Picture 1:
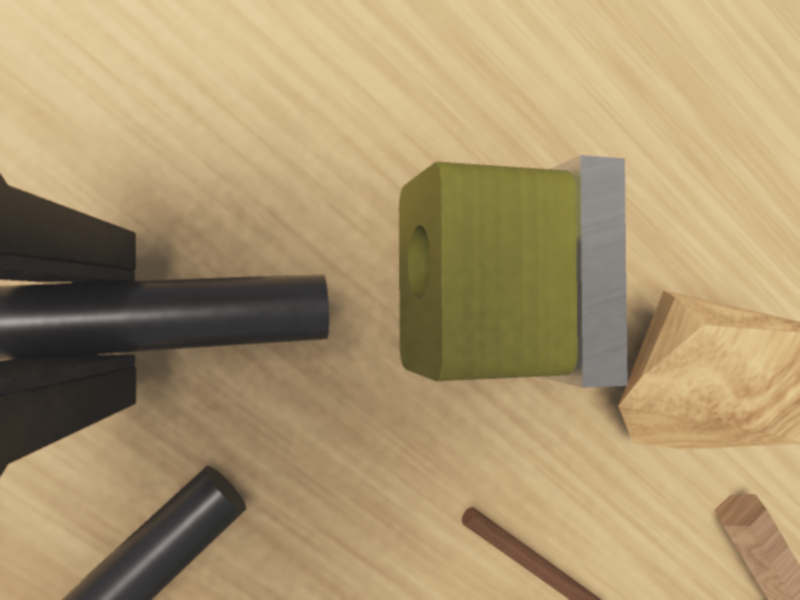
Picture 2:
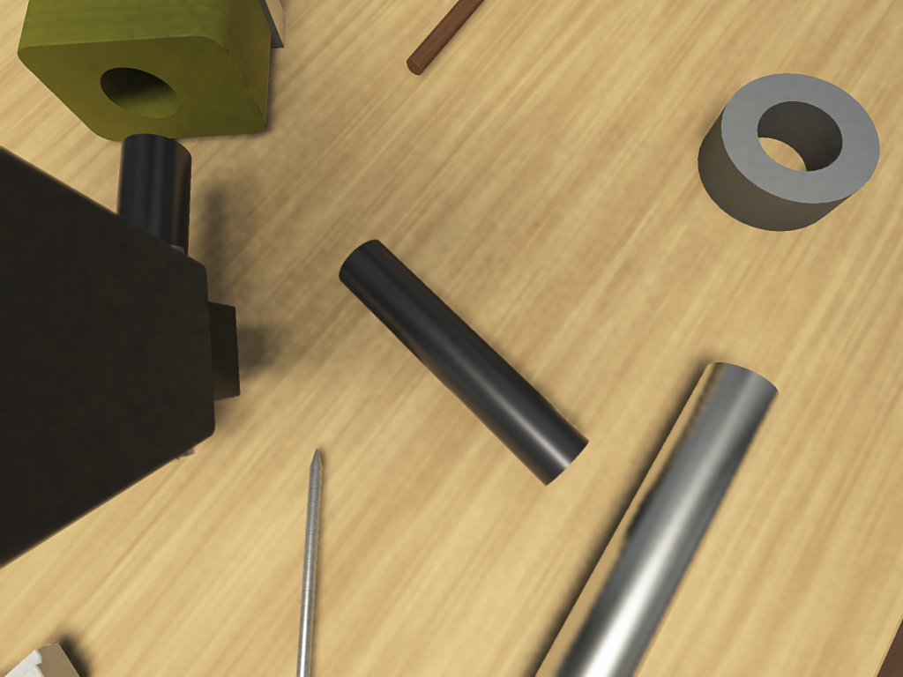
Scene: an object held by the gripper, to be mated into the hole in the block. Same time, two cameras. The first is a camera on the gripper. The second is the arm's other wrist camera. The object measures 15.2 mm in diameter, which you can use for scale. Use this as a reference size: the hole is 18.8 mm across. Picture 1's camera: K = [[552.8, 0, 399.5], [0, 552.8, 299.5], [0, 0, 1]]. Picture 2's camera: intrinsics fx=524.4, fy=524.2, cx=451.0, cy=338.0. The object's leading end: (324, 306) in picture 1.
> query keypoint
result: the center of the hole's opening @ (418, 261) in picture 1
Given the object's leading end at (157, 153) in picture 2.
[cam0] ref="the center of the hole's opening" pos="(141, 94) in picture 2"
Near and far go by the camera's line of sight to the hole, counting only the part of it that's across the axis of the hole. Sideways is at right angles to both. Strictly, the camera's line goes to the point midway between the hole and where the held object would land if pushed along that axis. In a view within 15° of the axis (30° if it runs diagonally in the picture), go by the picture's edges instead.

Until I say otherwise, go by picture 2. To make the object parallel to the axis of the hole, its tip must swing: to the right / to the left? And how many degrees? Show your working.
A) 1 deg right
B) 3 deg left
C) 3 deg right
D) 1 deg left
Tip at (157, 153)
20 mm back along its center line: (153, 227)
If it were straight, that would be at (148, 226)
The difference has a component of 4.9 px to the right
At about 4.96 px/mm, that's 4.9 / 4.96 = 1.0 mm
Its back end leans asin(1.0 / 20) = 3° that way, so its tip points to the left
=> C

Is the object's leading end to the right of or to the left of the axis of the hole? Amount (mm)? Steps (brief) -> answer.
Tip at (157, 153), hole at (141, 94)
Gap along the axis ≈ 25.1 mm
Pushed straight in, it lands at (167, 70)
Its miss has a component of 23.7 px to the right
Scale that way ≈ 4.51 px/mm
Offset = 23.7 / 4.51 = 5.3 mm
=> 5.3 mm right

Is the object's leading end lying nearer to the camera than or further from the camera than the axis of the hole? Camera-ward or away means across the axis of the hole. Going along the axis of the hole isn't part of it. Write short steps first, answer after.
Picture 2: tip at (157, 153), hole at (141, 94)
Picture 1: tip at (324, 306), hole at (418, 261)
Let g be the gap along the axis, d the offset away from picture 2's camera, and s the offset to the right in picture 2
s ≈ 5.3 mm
In picture 2 it looks 12.2 mm out along the axis: 0.79 g + 0.61 d - 0.01 s = 12.2
In picture 1 it looks 10.7 mm across the axis (down is positive): -0.49 d + 0.87 s = 10.7
Solving: g = 25.1 mm, d = -12.4 mm
=> nearer

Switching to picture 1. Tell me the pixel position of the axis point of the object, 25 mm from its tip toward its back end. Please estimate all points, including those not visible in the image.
(211, 312)

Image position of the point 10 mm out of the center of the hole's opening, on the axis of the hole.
(380, 261)

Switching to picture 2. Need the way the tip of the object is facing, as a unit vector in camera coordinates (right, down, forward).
[-0.10, -0.96, 0.26]

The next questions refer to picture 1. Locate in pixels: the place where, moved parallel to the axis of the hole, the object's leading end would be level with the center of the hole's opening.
(427, 305)

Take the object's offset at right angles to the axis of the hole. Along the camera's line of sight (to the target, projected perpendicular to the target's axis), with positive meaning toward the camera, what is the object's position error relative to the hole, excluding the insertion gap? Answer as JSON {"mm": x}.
{"mm": 7.8}

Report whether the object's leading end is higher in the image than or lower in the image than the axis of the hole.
lower

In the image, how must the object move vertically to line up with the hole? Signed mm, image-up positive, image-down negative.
+11.0 mm
